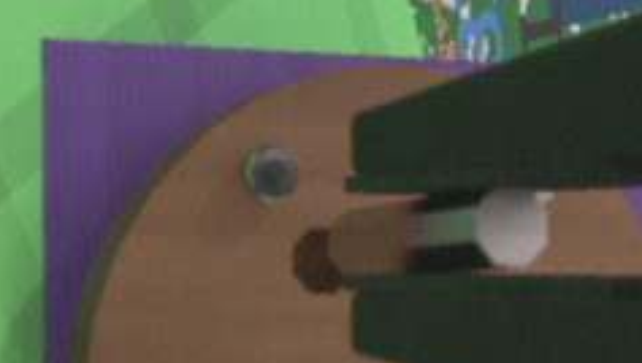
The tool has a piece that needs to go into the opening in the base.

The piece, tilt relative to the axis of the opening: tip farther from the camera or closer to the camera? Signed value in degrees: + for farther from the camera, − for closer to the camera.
0
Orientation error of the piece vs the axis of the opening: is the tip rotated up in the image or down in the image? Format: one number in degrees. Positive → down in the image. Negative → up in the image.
+1
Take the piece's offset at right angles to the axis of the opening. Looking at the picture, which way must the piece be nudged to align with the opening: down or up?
Down
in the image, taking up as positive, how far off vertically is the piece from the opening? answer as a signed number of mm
+1.5 mm
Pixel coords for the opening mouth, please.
[323, 260]
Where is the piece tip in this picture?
[359, 244]
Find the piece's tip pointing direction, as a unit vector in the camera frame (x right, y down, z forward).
[-0.39, 0.02, 0.92]
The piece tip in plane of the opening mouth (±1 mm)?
No
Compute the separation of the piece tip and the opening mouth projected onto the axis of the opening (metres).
0.0095 m
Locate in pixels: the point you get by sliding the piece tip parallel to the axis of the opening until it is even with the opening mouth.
[322, 247]
